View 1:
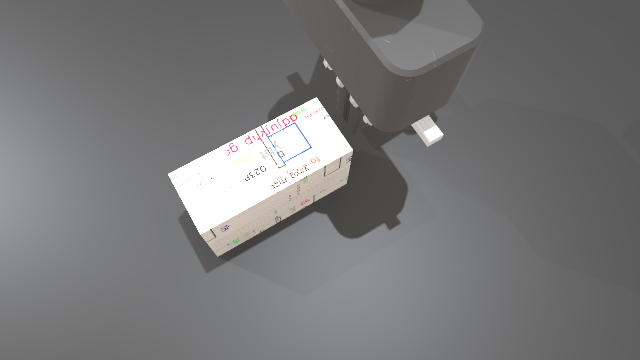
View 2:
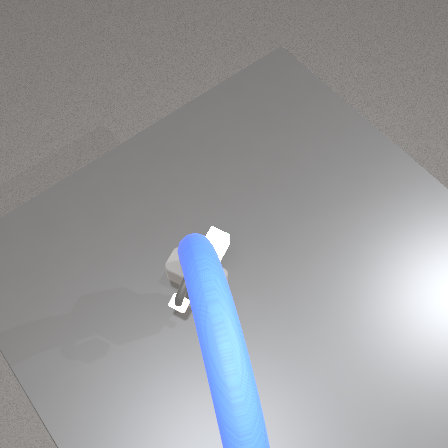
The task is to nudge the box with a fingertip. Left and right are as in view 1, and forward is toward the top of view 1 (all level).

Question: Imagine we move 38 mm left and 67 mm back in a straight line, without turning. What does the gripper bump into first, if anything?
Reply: The box
